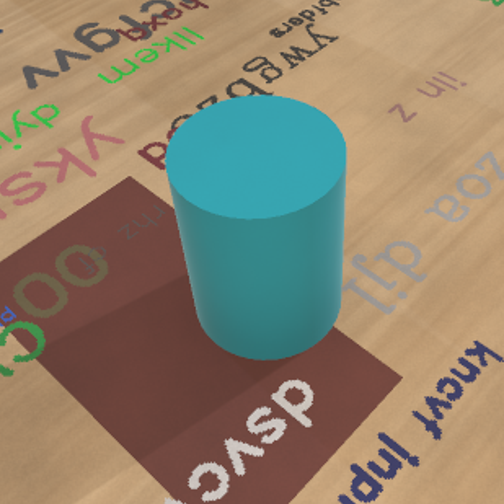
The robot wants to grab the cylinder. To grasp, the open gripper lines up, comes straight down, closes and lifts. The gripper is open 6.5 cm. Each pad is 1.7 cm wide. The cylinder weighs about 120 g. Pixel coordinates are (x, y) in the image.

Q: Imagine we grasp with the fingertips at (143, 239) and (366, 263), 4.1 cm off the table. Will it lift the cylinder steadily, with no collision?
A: Yes
